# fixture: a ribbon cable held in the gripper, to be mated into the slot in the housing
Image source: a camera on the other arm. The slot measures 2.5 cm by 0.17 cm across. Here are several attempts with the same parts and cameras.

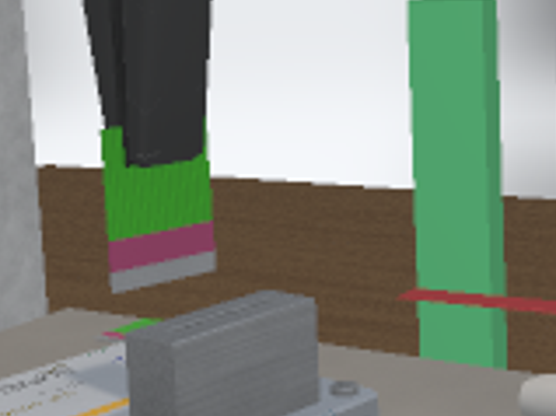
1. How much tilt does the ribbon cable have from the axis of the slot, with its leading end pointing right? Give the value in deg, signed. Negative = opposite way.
0

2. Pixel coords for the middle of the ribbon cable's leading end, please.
(165, 281)

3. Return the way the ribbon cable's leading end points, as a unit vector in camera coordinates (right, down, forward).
[0.05, 0.99, 0.15]

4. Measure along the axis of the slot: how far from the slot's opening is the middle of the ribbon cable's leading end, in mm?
4 mm

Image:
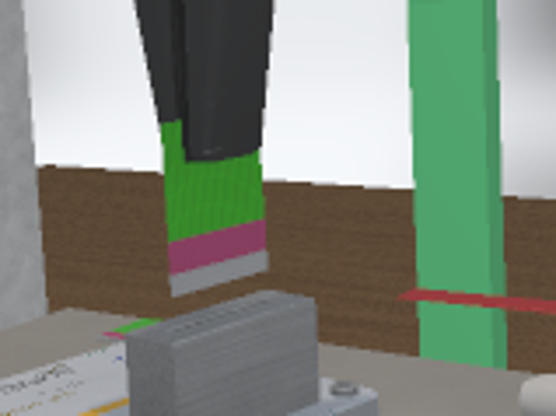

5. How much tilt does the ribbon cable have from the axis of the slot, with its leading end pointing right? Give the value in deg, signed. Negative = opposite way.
0

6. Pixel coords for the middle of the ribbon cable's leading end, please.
(220, 282)

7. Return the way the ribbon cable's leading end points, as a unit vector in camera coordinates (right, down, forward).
[0.05, 0.99, 0.15]

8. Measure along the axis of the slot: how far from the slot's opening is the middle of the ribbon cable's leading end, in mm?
6 mm

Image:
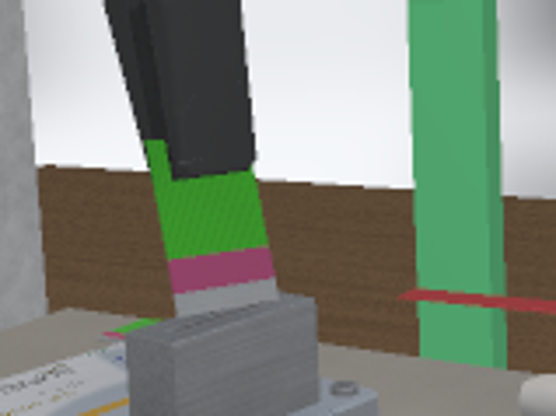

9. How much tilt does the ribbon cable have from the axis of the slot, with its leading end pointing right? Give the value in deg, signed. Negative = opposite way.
+7

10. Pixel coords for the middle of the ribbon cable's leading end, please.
(230, 308)

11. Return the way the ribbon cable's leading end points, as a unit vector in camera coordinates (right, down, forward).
[0.19, 0.98, -0.11]

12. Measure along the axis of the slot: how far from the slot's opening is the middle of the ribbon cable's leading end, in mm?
4 mm

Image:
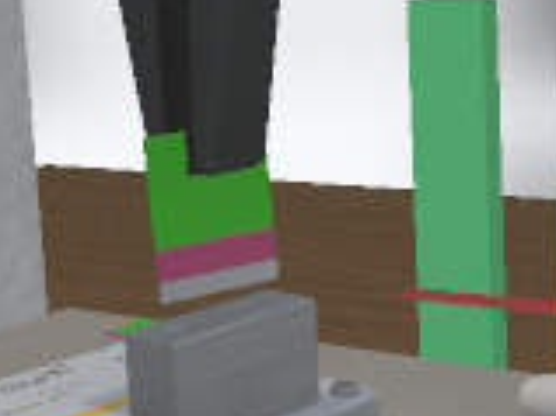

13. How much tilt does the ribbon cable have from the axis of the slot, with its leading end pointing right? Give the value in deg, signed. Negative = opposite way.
+2

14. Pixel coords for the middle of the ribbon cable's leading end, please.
(220, 290)

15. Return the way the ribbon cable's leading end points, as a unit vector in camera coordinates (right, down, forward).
[0.09, 0.98, 0.19]

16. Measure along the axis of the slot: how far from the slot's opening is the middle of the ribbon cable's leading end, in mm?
3 mm

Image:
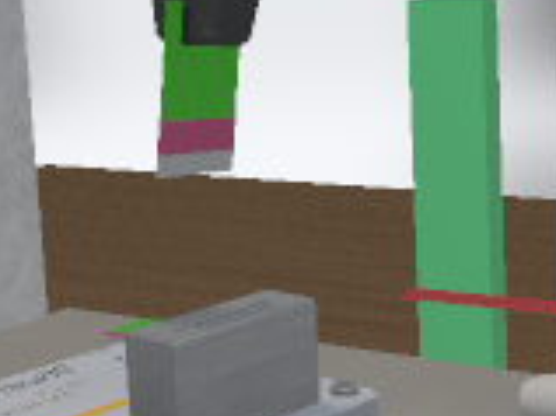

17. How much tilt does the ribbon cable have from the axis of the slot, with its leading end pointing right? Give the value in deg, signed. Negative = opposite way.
-7

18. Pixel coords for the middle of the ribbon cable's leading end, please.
(195, 173)

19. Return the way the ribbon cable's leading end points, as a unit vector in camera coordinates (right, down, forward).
[-0.07, 0.99, 0.10]

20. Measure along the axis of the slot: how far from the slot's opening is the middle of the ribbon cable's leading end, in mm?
26 mm

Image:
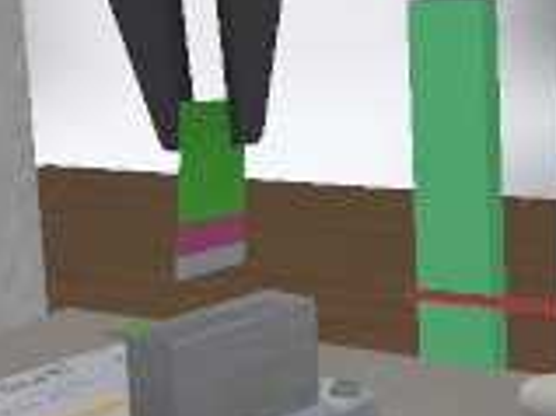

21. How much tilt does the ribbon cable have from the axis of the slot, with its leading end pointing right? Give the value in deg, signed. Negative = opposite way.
-4

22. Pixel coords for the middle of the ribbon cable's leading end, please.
(211, 270)

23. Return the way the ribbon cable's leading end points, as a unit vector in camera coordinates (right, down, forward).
[-0.02, 1.00, 0.08]

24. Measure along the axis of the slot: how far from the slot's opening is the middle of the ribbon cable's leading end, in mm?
9 mm
